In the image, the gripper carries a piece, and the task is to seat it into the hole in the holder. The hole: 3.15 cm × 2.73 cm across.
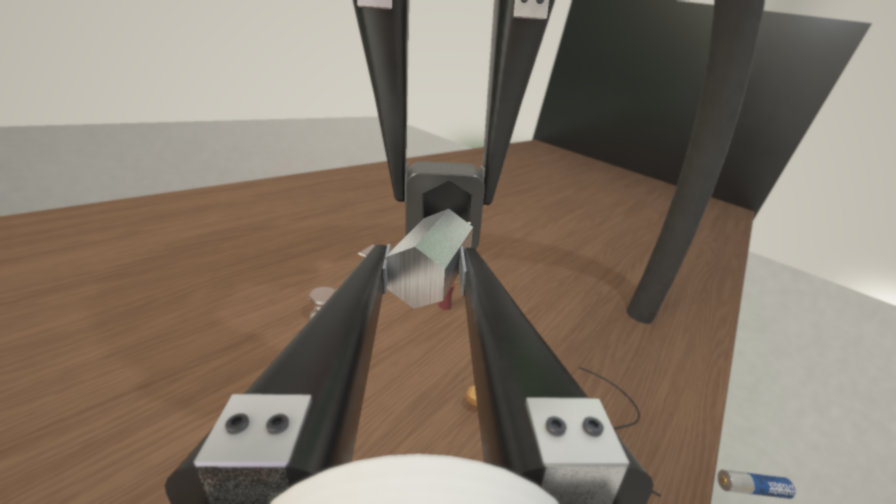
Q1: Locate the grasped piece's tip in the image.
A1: [447, 236]
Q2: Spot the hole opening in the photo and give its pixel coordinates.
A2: [447, 208]
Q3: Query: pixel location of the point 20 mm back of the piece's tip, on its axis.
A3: [434, 252]
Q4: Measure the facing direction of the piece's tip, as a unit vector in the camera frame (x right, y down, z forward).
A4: [0.30, -0.42, 0.85]
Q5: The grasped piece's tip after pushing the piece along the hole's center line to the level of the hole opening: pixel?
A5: [445, 218]
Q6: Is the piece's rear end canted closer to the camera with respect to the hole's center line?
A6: Yes
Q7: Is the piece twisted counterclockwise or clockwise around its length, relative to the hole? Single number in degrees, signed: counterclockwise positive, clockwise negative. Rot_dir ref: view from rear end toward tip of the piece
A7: 0.0
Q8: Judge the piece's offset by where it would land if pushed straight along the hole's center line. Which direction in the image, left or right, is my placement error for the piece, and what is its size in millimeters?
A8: Left, 1.4 mm
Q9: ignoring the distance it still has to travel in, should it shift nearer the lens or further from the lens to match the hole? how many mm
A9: nearer the lens, 5.6 mm
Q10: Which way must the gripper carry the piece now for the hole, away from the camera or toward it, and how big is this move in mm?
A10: Toward the camera, 5.6 mm.
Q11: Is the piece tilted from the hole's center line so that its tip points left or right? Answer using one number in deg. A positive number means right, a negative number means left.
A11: 19.5
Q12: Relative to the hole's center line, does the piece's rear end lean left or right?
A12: Left
